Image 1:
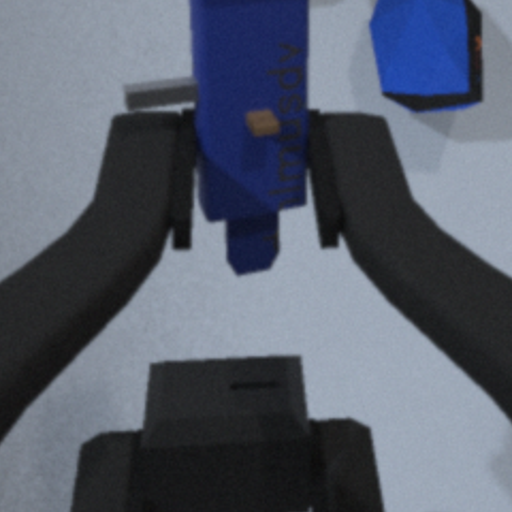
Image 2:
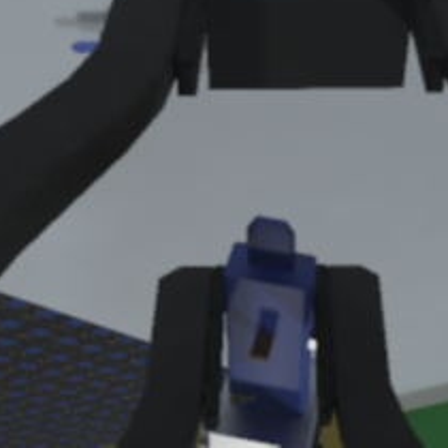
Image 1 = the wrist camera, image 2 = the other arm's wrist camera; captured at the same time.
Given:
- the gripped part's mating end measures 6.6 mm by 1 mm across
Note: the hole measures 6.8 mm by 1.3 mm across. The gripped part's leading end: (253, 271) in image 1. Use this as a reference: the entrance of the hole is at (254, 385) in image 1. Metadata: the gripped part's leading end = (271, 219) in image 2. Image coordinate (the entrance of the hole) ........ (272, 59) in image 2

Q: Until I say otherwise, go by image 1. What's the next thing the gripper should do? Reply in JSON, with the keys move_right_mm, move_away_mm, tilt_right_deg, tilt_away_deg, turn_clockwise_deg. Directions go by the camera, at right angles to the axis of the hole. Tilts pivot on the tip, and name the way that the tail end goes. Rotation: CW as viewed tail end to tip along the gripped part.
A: {"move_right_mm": -0.1, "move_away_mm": 5.6, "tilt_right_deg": 0, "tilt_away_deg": 0, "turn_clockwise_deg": 14}

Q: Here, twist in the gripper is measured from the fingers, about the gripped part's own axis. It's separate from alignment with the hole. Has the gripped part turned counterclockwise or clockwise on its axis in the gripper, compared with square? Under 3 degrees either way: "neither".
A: Counterclockwise
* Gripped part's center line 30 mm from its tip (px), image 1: (249, 37)
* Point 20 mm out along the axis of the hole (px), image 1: (252, 262)
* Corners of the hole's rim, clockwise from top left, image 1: (229, 383), (278, 380), (279, 387), (229, 390)
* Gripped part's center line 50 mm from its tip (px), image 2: (269, 418)
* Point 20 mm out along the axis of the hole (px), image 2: (271, 171)
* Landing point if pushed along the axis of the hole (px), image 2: (272, 92)
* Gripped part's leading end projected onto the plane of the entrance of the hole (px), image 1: (255, 416)

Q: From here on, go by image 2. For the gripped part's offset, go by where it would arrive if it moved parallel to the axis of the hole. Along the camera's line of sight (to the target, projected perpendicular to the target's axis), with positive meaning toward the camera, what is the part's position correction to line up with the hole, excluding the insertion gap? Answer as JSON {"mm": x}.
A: {"mm": -5.6}

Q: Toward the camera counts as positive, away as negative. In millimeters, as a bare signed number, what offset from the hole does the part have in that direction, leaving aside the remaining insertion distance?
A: 5.6
